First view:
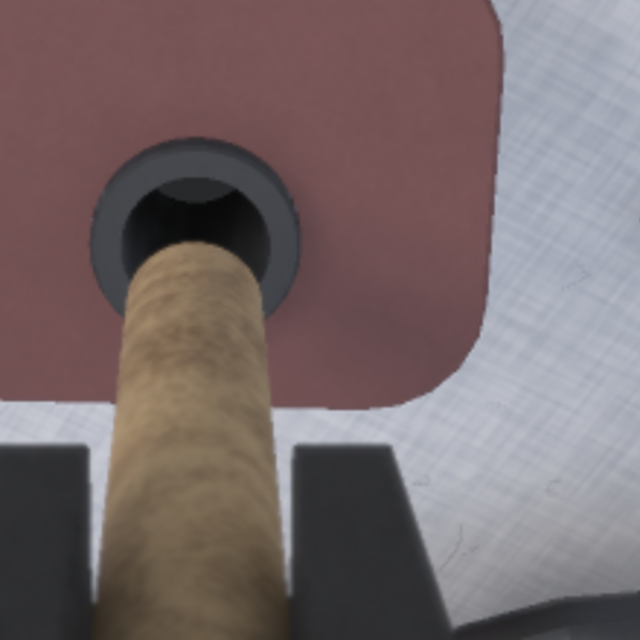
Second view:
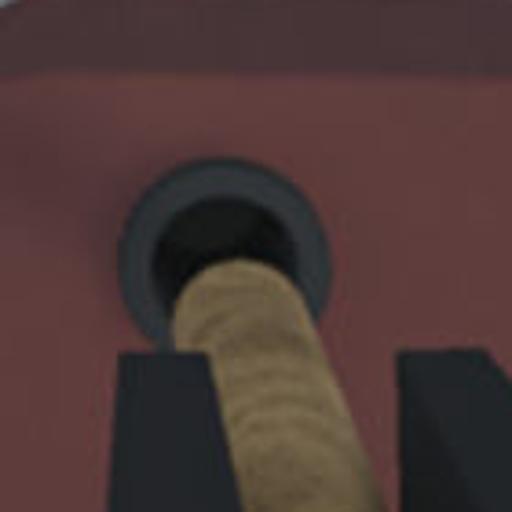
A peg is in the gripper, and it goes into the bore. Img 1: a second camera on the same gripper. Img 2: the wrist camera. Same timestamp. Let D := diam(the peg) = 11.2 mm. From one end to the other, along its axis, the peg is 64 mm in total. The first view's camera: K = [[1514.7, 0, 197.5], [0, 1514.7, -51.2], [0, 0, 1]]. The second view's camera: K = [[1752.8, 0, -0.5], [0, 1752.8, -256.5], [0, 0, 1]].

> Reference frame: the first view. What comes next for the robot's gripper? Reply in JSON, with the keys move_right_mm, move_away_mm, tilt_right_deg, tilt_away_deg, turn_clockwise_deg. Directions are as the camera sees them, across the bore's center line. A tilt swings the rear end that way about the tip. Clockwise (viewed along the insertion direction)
{"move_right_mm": 0.1, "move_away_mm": 0.7, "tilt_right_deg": 0, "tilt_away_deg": 0, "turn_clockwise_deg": 0}

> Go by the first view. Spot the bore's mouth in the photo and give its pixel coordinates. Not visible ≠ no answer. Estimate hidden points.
(195, 248)

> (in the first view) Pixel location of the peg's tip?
(194, 306)

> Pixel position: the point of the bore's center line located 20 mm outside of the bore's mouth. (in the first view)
(195, 348)

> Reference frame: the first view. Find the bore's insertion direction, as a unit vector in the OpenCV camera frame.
[0.00, -0.20, 0.98]

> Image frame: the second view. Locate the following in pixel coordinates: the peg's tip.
(241, 328)

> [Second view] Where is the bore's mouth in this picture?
(225, 270)

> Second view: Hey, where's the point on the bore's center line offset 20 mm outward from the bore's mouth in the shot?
(247, 347)

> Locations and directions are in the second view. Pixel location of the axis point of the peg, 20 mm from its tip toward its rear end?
(268, 423)

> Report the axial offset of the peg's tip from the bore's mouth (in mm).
14

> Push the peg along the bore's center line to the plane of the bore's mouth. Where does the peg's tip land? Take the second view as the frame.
(226, 277)

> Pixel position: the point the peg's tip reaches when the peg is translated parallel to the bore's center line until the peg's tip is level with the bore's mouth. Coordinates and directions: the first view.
(194, 241)
